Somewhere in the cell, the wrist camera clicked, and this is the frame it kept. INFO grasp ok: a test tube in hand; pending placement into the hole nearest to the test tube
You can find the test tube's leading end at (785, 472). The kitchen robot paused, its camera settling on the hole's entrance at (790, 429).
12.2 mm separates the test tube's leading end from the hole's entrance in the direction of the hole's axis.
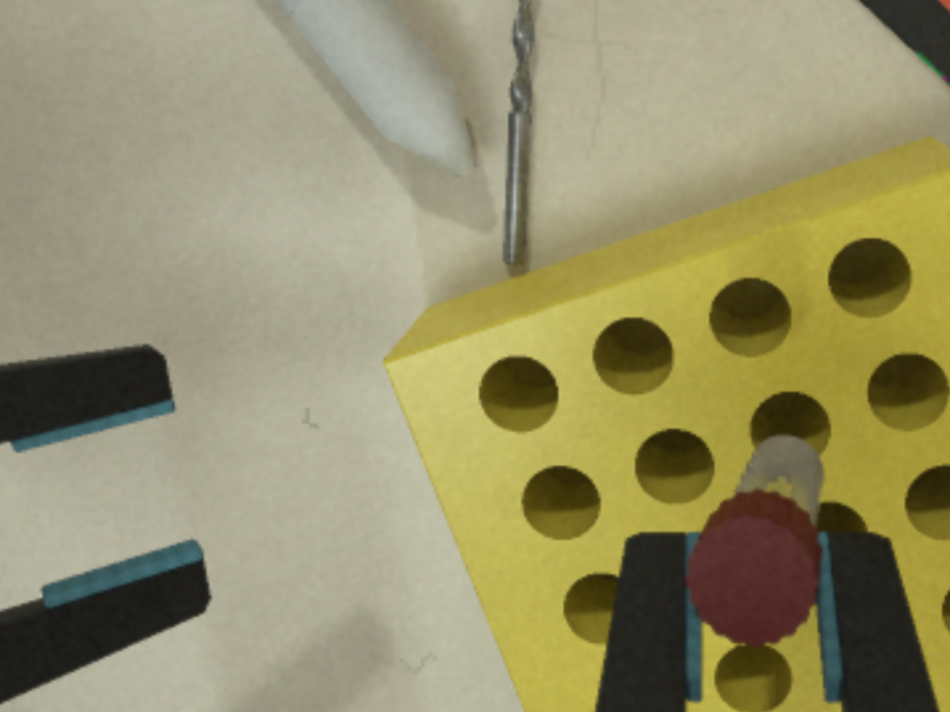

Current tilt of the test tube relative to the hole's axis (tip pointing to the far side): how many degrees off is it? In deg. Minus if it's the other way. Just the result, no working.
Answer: 11

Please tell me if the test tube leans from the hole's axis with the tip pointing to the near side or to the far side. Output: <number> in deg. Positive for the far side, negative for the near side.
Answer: 11

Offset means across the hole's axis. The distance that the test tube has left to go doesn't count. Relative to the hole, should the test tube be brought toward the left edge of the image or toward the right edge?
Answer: It should be brought toward the right edge.

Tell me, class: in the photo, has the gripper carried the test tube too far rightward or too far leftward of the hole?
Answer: It has carried it too far leftward.

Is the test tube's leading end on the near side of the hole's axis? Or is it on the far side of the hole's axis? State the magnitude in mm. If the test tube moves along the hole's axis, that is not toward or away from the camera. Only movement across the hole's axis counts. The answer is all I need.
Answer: Far side, 1.1 mm

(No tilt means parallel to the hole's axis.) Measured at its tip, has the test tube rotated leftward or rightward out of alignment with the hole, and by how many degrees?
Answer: Rightward, 6°

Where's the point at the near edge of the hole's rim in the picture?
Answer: (783, 391)

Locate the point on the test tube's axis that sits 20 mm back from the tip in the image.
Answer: (773, 511)

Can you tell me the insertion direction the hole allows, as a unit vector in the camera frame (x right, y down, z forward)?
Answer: [0.05, -0.17, 0.98]

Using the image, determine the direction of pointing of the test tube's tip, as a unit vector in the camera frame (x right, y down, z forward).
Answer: [0.19, -0.01, 0.98]

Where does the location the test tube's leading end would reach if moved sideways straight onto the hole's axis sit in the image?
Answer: (796, 462)

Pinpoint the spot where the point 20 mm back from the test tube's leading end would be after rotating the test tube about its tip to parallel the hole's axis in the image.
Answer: (796, 538)

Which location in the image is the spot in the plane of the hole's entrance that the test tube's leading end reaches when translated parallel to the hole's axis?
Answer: (780, 438)
